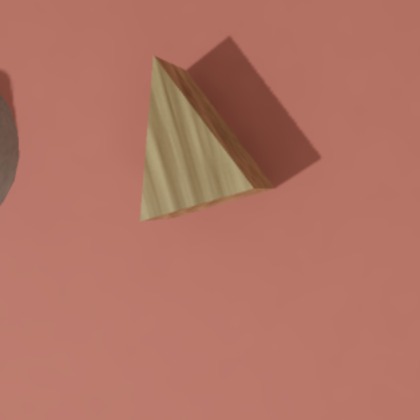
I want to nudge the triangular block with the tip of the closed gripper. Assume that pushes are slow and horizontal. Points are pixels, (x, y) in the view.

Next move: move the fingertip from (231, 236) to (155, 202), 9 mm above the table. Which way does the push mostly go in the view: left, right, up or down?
left

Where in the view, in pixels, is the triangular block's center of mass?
(197, 156)

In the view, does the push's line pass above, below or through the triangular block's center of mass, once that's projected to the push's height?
Below it

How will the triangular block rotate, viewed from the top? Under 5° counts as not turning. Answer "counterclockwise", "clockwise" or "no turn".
clockwise
